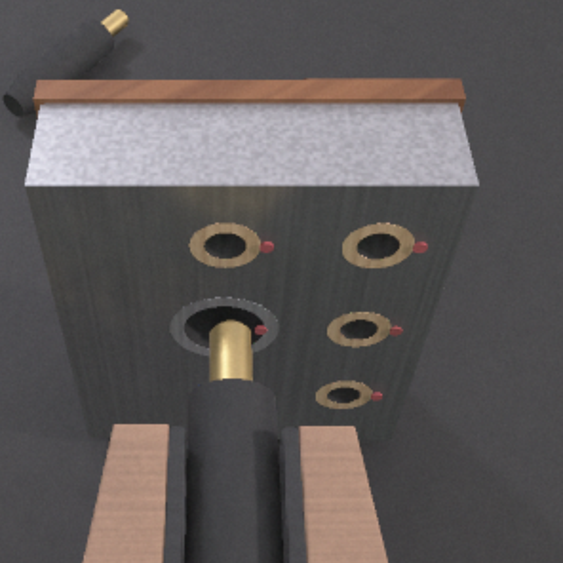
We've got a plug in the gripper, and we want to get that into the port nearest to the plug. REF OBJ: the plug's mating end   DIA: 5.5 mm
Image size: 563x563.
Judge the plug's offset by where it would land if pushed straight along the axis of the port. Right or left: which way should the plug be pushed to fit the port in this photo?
It should be pushed to the left.
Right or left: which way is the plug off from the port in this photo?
It's off to the right.
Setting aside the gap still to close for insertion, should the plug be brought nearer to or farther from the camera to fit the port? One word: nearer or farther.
nearer
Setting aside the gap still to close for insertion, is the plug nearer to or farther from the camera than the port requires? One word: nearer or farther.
farther
